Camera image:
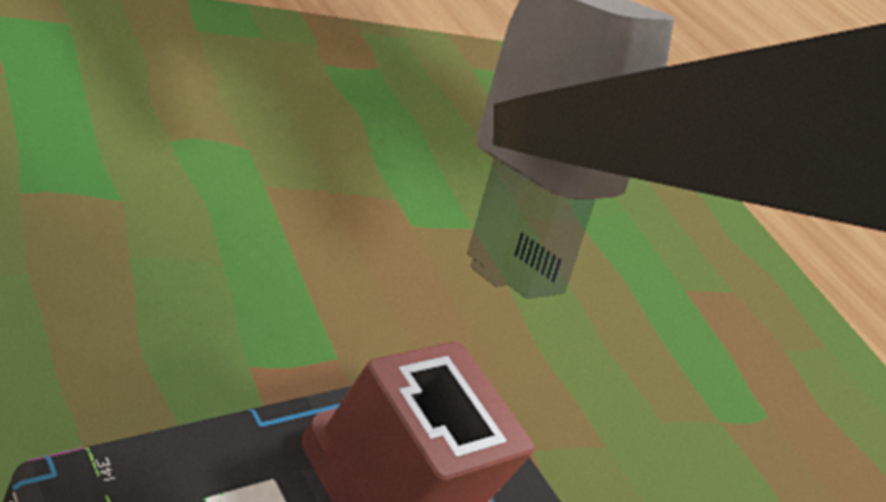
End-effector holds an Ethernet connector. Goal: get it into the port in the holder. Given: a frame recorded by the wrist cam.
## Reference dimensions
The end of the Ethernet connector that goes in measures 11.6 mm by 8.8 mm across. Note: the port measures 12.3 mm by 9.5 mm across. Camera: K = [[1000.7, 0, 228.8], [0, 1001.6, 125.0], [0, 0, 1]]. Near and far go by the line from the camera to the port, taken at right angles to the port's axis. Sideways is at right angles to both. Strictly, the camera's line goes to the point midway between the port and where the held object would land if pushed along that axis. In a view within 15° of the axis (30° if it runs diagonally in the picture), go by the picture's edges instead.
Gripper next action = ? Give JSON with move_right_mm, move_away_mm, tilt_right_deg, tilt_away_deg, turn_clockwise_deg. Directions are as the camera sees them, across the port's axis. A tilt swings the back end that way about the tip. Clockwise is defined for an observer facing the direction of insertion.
{"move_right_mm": 3.7, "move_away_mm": -1.8, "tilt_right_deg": 17, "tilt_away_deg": -9, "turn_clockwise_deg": -4}
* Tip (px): [514, 274]
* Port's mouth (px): [451, 403]
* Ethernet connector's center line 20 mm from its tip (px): [557, 132]
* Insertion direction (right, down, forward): [-0.33, 0.75, 0.58]
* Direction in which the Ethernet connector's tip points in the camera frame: [-0.17, 0.92, 0.34]
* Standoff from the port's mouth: 22.7 mm
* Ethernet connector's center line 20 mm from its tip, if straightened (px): [597, 162]
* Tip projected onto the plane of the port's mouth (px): [435, 379]
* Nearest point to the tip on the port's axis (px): [533, 298]
